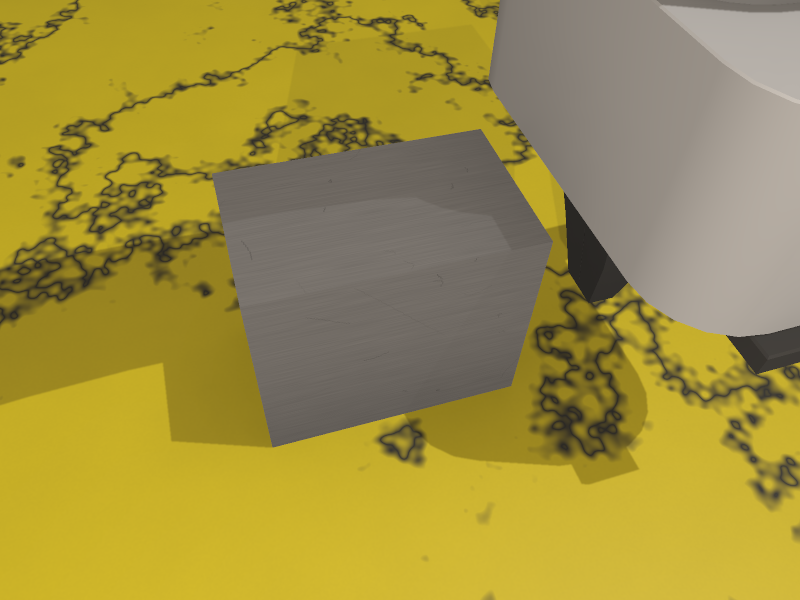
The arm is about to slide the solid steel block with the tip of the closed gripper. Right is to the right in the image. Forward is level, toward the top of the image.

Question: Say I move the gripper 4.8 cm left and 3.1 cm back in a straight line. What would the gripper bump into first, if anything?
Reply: The solid steel block
